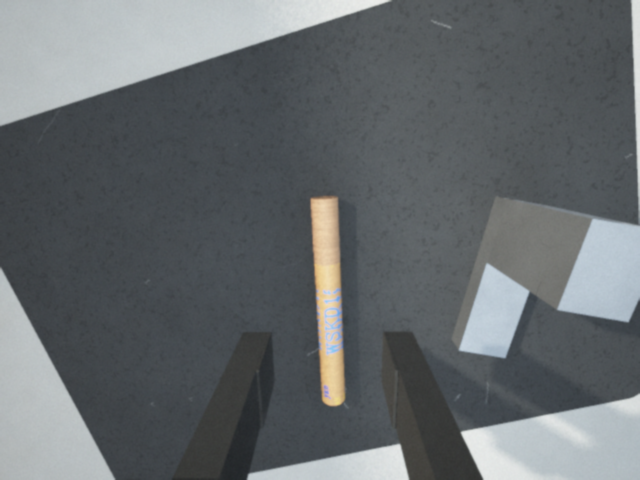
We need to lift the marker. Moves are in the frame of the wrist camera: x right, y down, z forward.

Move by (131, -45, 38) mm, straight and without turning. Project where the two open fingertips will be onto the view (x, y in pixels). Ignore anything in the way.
(524, 248) and (611, 247)

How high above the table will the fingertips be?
29 mm

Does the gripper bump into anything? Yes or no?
Yes

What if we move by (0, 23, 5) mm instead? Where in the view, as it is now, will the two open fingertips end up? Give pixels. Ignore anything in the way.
(275, 404) and (379, 404)

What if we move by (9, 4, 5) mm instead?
(295, 361) and (400, 361)

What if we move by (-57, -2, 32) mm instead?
(173, 331) and (260, 331)
